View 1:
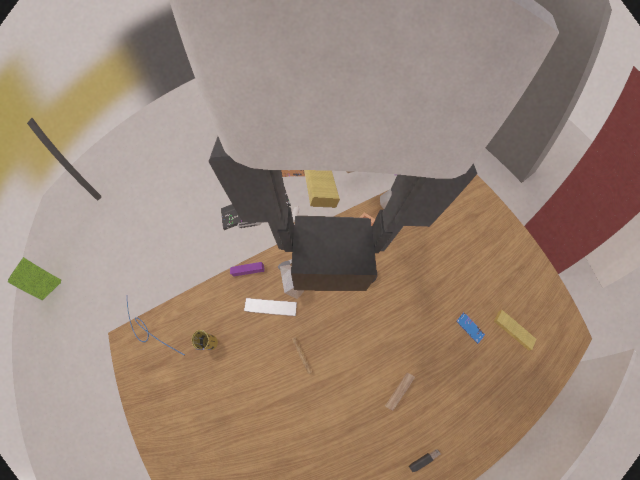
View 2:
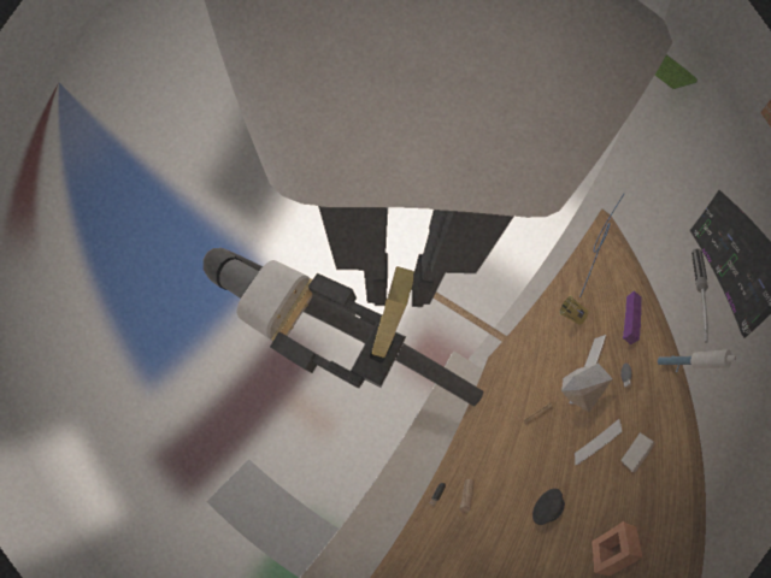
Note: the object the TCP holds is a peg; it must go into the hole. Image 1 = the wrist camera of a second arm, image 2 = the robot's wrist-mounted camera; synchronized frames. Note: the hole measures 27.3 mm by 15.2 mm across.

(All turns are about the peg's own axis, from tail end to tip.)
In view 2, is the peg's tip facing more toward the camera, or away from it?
away
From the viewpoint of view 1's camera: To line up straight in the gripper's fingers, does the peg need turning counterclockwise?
no
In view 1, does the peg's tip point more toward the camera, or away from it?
toward
